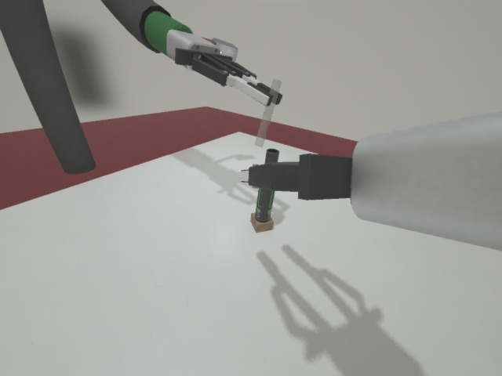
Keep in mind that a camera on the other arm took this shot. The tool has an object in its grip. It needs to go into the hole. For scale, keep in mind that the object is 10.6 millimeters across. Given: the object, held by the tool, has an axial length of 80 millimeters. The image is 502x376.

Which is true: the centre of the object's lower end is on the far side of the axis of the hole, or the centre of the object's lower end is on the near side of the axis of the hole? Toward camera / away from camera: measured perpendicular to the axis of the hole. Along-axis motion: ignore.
Near side

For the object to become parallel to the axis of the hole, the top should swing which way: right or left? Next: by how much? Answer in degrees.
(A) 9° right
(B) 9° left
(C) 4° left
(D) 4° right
B

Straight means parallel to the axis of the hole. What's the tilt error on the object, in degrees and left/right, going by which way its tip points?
9° left

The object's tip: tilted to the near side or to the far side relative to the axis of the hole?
Near side

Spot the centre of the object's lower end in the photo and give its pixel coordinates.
(258, 146)

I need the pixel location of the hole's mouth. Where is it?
(273, 150)

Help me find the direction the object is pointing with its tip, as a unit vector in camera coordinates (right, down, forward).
[-0.27, 0.93, 0.25]

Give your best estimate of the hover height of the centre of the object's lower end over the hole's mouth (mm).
9.4 mm

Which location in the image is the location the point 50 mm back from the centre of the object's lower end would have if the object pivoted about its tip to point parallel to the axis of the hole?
(263, 105)
